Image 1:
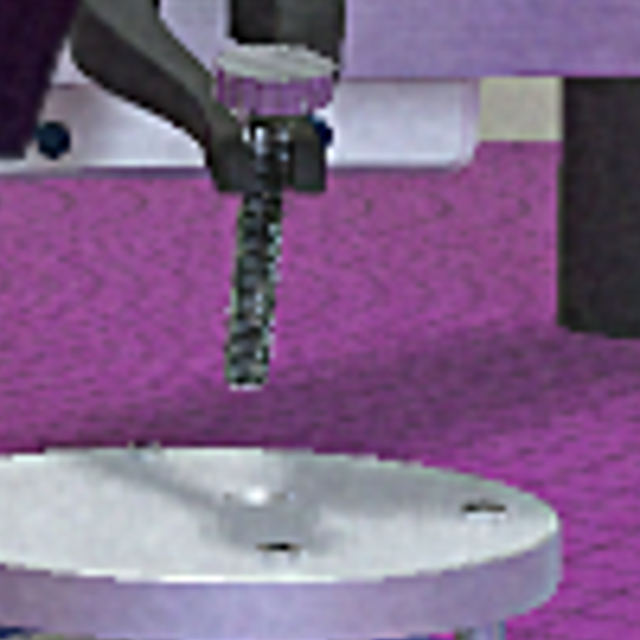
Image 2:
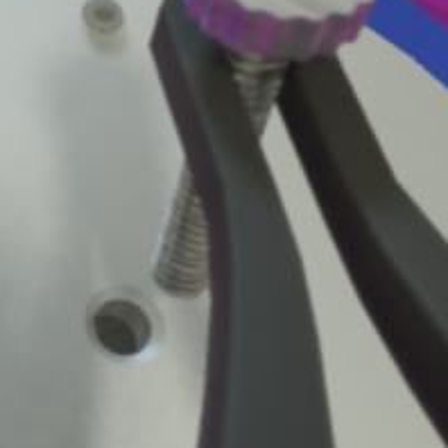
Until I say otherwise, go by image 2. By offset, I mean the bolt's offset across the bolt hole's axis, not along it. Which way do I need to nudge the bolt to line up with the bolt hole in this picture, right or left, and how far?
Left, 2 mm
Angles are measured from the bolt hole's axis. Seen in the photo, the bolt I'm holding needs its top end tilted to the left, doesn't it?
No
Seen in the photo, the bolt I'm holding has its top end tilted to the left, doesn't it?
Yes
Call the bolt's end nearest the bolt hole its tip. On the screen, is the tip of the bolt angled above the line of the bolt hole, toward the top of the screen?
No
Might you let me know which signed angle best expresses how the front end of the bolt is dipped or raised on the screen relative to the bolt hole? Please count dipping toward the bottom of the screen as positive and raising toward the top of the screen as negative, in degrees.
+17°
